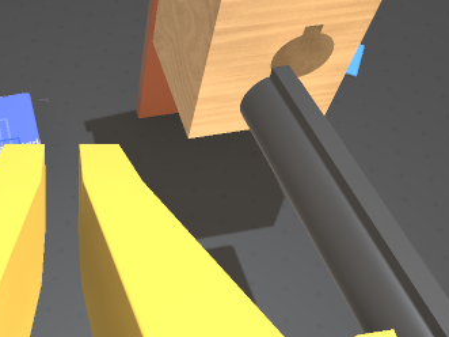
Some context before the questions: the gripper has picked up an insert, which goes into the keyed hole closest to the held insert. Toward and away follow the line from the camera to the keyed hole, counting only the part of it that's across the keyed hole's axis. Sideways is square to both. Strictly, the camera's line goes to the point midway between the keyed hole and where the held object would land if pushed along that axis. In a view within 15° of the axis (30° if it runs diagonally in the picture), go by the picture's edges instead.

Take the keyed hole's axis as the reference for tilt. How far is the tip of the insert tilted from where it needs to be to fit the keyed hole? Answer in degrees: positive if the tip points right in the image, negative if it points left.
-5°

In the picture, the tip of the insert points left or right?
left

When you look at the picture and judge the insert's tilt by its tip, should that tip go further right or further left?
The tip should go further right.

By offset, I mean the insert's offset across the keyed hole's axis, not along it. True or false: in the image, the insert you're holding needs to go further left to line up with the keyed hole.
False

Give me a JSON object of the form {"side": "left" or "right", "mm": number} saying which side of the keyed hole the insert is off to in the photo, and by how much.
{"side": "left", "mm": 14.0}

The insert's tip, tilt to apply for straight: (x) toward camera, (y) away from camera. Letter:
x

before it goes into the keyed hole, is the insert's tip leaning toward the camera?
no
